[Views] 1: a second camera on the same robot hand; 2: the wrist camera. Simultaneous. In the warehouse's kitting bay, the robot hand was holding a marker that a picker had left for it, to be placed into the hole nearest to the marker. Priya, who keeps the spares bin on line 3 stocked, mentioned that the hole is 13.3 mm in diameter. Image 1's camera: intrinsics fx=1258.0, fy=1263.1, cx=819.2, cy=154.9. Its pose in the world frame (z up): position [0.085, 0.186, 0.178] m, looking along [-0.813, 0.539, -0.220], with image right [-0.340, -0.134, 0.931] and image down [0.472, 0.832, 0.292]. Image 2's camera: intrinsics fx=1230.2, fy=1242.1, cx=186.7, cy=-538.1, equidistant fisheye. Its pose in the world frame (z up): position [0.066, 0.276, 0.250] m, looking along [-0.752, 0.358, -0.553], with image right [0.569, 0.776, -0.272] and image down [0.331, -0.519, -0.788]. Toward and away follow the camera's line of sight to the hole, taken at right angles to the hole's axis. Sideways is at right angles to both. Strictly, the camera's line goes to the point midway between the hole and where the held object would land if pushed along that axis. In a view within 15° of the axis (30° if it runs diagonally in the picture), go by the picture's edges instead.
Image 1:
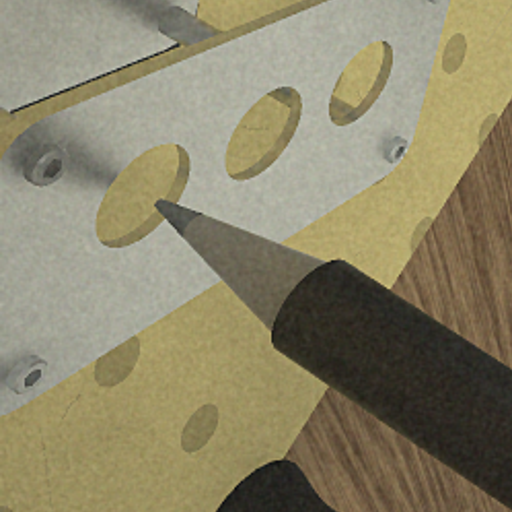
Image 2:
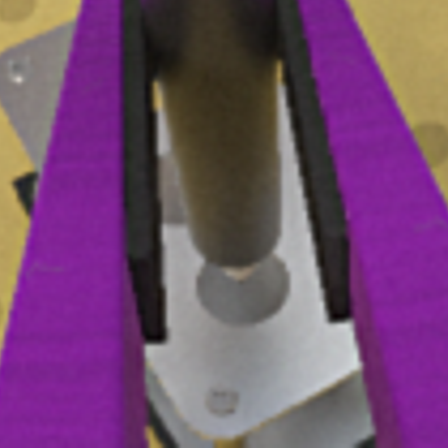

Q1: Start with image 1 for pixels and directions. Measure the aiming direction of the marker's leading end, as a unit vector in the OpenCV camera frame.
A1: [-0.85, -0.48, 0.22]
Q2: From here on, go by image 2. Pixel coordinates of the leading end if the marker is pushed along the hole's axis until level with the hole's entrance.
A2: [242, 285]
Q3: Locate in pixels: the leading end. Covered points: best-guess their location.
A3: [241, 279]
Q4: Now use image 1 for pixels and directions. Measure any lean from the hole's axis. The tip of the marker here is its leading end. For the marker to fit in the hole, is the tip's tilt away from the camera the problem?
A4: Yes
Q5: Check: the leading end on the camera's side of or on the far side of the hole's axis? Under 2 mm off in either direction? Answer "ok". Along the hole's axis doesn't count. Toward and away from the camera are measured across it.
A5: ok
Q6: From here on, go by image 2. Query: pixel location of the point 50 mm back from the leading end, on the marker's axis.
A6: [225, 140]
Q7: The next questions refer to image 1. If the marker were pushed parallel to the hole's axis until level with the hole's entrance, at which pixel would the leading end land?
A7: [144, 194]
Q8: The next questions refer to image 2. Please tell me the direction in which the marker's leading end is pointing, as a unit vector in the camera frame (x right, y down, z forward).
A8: [0.07, 0.82, 0.56]
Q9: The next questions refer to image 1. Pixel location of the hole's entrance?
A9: [144, 195]
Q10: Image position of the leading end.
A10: [158, 203]
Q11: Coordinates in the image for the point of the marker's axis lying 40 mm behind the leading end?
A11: [440, 390]
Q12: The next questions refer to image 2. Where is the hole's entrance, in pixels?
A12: [243, 284]
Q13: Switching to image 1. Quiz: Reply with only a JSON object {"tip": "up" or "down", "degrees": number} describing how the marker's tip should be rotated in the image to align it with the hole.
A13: {"tip": "down", "degrees": 2}
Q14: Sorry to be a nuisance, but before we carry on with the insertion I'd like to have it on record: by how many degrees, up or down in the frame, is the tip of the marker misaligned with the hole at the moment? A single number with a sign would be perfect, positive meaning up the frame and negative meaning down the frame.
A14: +2°
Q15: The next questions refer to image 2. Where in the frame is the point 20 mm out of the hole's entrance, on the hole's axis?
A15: [235, 225]
